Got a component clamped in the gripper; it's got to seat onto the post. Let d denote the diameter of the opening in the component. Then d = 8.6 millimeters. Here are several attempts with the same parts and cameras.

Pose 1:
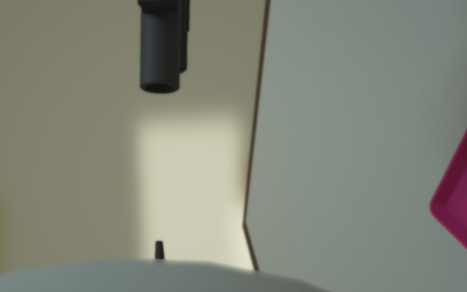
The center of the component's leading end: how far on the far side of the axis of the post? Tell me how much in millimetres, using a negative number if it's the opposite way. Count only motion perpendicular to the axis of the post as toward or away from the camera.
3
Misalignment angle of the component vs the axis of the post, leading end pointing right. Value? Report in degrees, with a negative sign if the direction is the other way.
-3
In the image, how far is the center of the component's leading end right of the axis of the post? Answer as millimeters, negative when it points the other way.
2
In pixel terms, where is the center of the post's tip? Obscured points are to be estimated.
[159, 241]
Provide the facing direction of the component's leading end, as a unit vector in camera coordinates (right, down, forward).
[-0.01, 1.00, -0.02]

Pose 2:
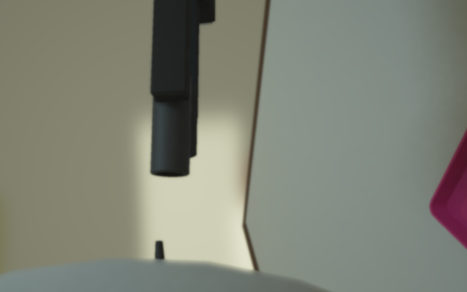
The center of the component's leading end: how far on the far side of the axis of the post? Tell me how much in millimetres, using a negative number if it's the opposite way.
0
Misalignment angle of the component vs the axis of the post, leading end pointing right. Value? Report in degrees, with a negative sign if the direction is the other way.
-3
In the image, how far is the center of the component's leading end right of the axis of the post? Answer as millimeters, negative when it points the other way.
4
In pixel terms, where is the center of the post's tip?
[159, 241]
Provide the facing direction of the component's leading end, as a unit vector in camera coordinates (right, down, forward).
[-0.02, 0.99, -0.14]

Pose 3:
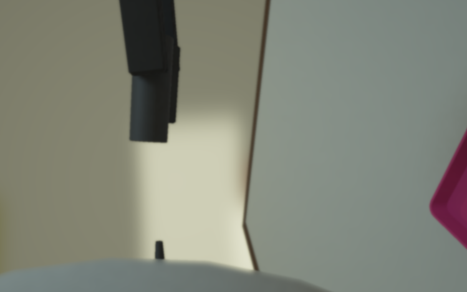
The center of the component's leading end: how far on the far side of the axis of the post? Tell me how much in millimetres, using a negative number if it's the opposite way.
5
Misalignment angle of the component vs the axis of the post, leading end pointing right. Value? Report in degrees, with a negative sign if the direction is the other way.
-5
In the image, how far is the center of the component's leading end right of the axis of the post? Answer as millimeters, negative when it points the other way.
-2
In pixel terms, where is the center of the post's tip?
[159, 241]
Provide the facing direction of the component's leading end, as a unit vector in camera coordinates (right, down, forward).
[-0.06, 0.99, 0.15]

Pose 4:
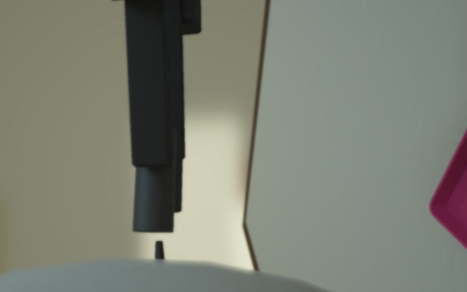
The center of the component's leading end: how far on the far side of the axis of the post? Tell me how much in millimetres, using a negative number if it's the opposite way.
-6
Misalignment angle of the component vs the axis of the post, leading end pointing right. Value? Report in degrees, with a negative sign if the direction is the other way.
-4
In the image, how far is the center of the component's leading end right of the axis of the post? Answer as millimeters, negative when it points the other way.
-2
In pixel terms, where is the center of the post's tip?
[159, 241]
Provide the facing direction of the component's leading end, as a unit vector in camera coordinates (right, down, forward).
[-0.03, 0.98, -0.19]

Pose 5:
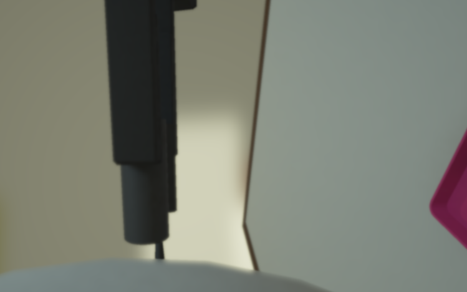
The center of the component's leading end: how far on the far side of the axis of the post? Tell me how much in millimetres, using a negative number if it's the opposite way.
-13
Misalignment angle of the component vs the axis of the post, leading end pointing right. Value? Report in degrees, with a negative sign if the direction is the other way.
0
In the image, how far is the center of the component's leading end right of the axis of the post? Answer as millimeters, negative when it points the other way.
-3
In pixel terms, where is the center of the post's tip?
[159, 241]
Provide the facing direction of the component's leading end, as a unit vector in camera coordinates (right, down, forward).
[0.03, 0.99, 0.14]

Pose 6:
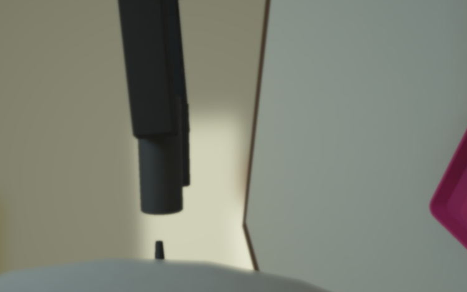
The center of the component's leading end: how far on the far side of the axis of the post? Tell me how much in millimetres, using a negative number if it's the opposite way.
-7
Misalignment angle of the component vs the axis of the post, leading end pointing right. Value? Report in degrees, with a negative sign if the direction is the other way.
0
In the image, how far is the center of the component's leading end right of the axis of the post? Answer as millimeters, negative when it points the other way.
1
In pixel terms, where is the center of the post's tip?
[159, 241]
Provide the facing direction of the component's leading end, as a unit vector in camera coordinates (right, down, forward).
[0.03, 0.99, 0.14]

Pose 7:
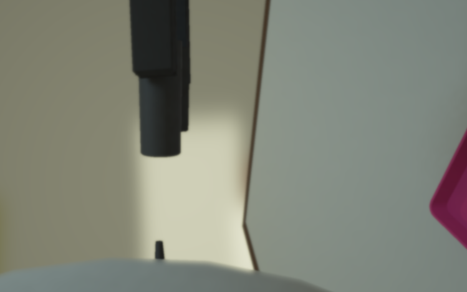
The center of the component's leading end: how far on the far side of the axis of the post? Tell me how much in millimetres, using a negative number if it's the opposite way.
0
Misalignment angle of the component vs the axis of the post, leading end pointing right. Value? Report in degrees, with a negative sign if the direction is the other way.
-1
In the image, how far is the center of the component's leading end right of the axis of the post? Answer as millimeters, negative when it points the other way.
1
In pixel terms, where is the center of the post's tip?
[159, 241]
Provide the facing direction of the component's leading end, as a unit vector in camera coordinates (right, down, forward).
[0.00, 0.96, 0.28]

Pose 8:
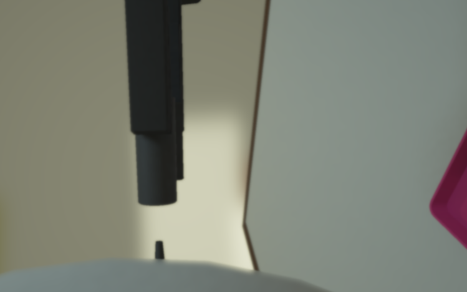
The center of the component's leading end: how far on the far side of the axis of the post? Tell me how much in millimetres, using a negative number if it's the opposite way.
0
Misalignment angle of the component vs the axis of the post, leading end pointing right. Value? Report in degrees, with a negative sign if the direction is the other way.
0
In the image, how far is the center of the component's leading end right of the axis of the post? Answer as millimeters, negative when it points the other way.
0
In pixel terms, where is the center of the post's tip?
[159, 241]
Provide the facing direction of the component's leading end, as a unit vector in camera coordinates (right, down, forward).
[0.03, 0.99, 0.14]
